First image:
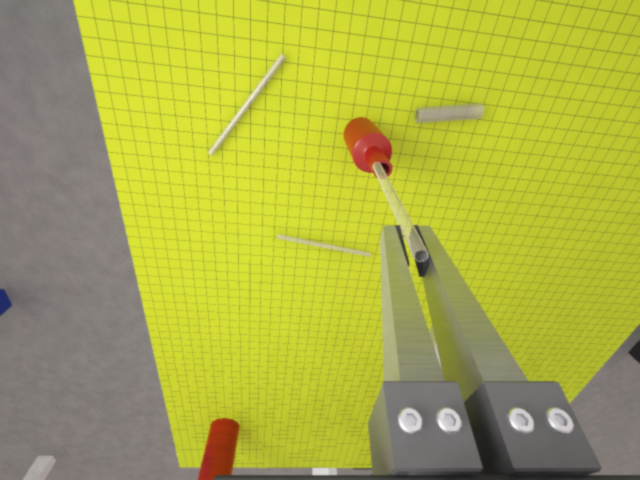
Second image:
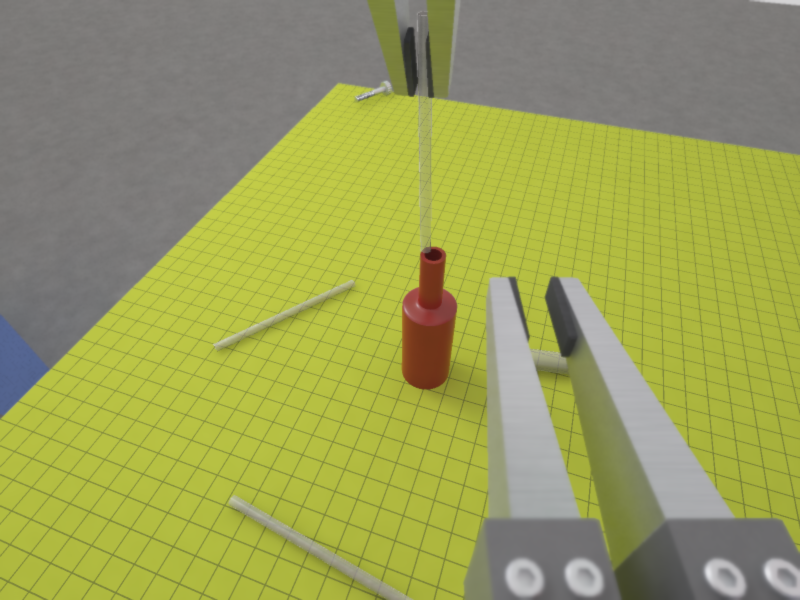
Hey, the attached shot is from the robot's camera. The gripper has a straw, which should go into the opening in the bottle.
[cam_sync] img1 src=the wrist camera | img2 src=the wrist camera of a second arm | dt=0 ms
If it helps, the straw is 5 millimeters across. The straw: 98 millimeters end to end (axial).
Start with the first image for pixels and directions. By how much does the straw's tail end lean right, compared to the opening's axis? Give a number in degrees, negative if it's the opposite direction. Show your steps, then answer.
Tip at (376, 165)
50 mm back along its center line: (393, 198)
If it were straight, that would be at (397, 199)
The difference has a component of 4.9 px left
At about 2.11 px/mm, that's 4.9 / 2.11 = 2.3 mm
Its tail end leans asin(2.3 / 50) = 3° that way, so its tip points right
Answer: -3
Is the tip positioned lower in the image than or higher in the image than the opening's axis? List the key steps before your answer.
Tip at (376, 165), opening at (382, 169)
Gap along the axis ≈ 0.3 mm
Pushed straight in, it lands at (376, 165)
Its miss has a component of 4.1 px up in the image
Scale that way ≈ 1.61 px/mm
Offset = 4.1 / 1.61 = 2.5 mm
Answer: higher
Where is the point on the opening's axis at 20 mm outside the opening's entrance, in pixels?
(390, 181)
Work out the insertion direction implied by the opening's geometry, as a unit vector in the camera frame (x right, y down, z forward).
[-0.05, -0.52, 0.85]
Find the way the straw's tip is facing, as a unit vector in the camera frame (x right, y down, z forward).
[0.00, -0.51, 0.86]
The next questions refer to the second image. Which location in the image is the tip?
(425, 249)
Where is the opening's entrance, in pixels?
(433, 254)
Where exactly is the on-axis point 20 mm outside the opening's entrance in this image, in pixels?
(435, 219)
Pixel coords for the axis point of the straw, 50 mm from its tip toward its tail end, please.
(425, 150)
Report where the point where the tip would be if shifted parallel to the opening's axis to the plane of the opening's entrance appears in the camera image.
(425, 249)
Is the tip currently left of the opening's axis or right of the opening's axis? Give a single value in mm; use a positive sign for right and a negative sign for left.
-3.6
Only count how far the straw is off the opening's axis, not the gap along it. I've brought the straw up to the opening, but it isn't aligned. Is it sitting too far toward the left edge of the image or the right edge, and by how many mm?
The left edge, 3.6 mm
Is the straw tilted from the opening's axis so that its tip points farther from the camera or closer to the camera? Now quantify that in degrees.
closer, 1 degree
